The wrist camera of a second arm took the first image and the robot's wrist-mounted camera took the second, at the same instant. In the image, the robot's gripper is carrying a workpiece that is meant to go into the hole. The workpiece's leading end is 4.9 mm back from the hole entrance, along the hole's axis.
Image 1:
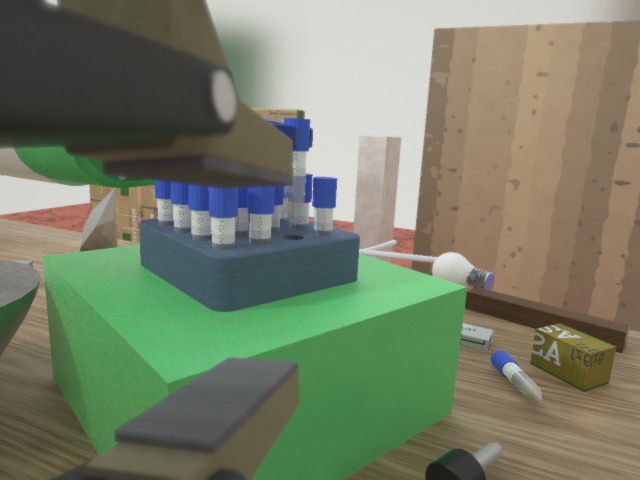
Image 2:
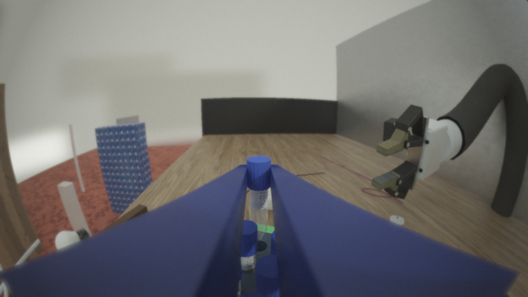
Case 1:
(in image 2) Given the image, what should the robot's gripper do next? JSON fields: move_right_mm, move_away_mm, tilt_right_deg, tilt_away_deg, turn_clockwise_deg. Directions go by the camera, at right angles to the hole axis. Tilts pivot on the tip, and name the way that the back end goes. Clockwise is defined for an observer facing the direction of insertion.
{"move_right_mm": 0.0, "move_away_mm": 0.0, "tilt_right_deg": 0, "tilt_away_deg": 0, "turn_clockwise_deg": 0}
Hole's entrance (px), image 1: (293, 237)
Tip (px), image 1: (293, 226)
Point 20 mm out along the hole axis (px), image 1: (294, 191)
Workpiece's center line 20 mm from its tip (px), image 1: (295, 180)
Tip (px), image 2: (258, 239)
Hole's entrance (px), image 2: (258, 245)
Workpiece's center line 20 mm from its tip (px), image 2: (258, 208)
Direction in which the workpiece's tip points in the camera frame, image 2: [0.00, 0.97, 0.25]
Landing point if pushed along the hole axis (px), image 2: (258, 245)
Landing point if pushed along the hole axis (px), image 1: (293, 237)
